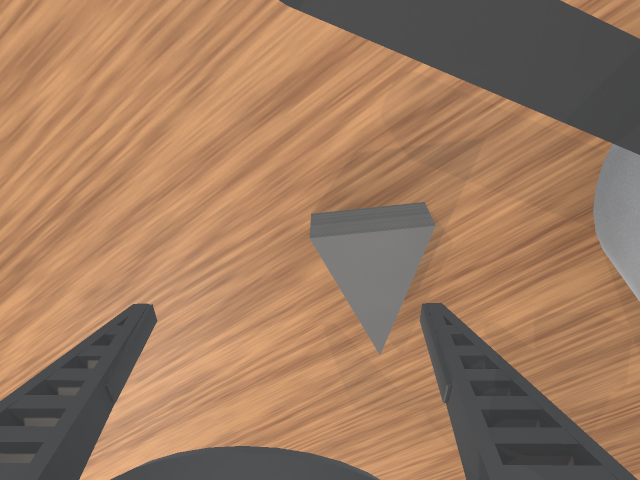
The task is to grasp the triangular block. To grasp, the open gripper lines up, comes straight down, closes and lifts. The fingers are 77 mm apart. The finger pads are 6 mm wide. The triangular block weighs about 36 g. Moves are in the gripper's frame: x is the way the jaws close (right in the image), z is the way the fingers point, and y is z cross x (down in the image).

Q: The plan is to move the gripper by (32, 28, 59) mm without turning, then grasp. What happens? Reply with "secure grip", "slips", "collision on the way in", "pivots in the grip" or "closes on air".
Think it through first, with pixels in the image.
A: Open fingertips: (286, 271) and (458, 270)
Their height above the table: 17 mm
Way in: clear.
The fingers overlap it by 4 mm from their tips.
Width at the pads: 37 mm
Once gripped, the pads press on it about 20° from head-on.
Weight: about 36 g
Center of mass: (372, 264), 1 mm horizontally from the middle of where it's gripped
The pads can hold that.
Answer: secure grip

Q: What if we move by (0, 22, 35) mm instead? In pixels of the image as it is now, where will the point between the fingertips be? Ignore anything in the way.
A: (297, 294)
